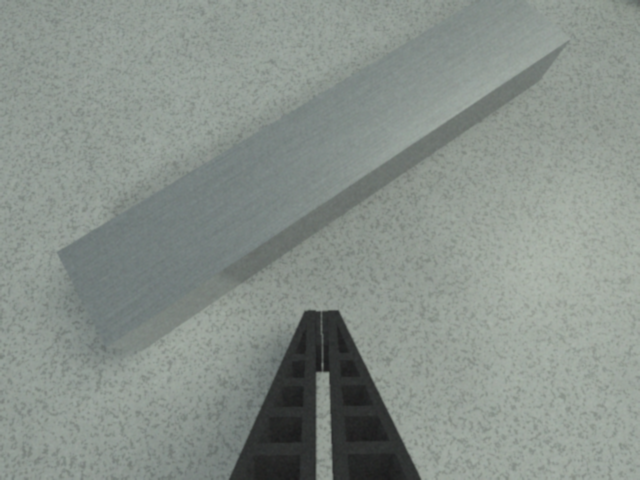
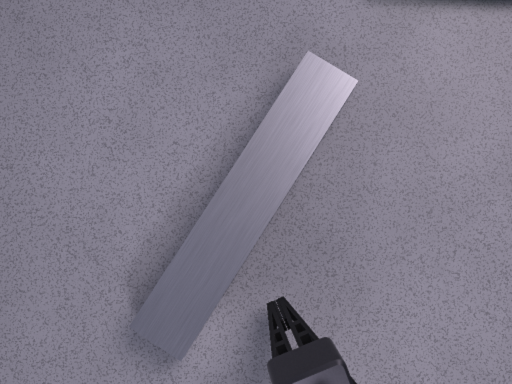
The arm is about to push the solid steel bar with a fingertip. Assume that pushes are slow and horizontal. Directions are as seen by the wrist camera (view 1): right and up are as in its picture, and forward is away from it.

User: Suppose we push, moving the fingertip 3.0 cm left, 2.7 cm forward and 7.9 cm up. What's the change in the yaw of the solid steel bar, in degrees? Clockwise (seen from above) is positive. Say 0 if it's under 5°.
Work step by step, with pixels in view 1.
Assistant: The push goes from (321, 323) to (255, 138).
In view 1, it goes mostly up.
The center of mass is at (338, 152).
The push's line passes left of the center of mass.
Pushing up, left of the center of mass, turns it clockwise.
Answer: 25
